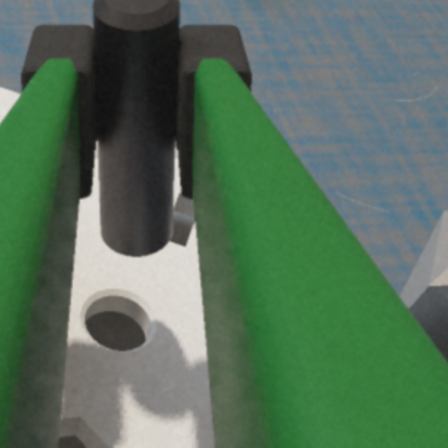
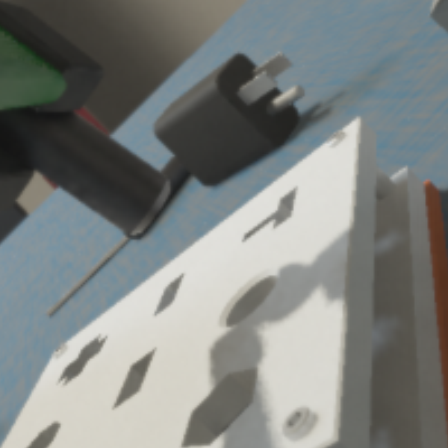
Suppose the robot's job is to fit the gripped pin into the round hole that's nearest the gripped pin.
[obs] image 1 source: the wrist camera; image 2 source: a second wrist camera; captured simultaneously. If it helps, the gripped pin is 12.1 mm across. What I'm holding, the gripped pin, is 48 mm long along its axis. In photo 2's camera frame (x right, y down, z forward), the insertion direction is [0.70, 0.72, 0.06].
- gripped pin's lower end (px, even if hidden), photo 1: (136, 236)

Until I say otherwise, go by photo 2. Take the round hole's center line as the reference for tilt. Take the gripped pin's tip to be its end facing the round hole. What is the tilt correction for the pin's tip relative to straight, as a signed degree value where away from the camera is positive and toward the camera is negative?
+2°

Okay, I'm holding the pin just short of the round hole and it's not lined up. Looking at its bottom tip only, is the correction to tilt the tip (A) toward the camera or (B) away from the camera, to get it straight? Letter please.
B
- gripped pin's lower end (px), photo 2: (154, 210)
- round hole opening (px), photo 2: (248, 297)
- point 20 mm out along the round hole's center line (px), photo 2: (168, 215)
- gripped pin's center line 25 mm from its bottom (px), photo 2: (34, 127)

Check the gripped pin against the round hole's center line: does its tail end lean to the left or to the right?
left

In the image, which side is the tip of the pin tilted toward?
Right
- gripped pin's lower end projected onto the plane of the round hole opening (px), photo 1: (113, 319)
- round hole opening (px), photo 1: (118, 319)

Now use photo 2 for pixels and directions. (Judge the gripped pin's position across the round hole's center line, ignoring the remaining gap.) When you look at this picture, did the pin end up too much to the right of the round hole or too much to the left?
left

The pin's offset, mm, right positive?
-1.0 mm
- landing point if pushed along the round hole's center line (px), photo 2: (243, 301)
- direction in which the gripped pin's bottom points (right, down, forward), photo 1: [0.00, 0.78, 0.63]
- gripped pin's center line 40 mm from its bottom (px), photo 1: (136, 41)

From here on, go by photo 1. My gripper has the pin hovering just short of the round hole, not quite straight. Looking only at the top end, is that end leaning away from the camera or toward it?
Toward the camera.

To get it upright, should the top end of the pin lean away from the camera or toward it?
away
